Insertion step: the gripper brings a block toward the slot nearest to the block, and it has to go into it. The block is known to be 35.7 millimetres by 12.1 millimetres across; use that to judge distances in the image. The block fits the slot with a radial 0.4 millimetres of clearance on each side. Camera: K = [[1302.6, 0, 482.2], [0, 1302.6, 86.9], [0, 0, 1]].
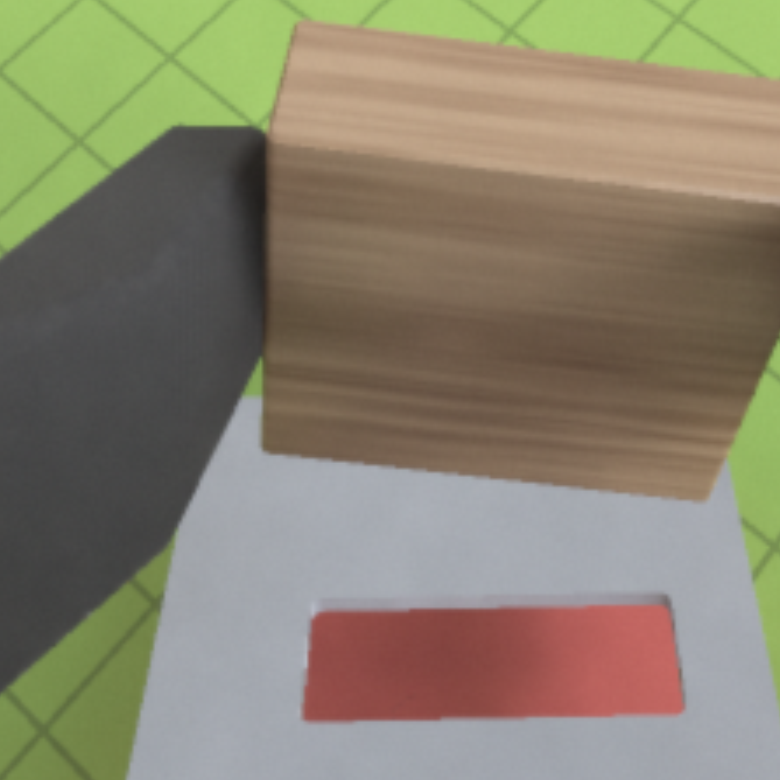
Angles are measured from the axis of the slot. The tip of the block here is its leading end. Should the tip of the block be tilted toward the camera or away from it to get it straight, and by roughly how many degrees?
Toward the camera, 6.1°
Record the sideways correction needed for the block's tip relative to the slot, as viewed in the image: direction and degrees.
Right, 7.5°
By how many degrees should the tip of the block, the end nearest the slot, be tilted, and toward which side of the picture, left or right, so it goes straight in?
7.5° to the right
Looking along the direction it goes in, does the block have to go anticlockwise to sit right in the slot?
Yes
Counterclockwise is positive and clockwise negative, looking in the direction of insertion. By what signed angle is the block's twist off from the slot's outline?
-3.4°
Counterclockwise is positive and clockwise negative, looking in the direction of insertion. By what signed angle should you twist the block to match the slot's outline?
+3.4°
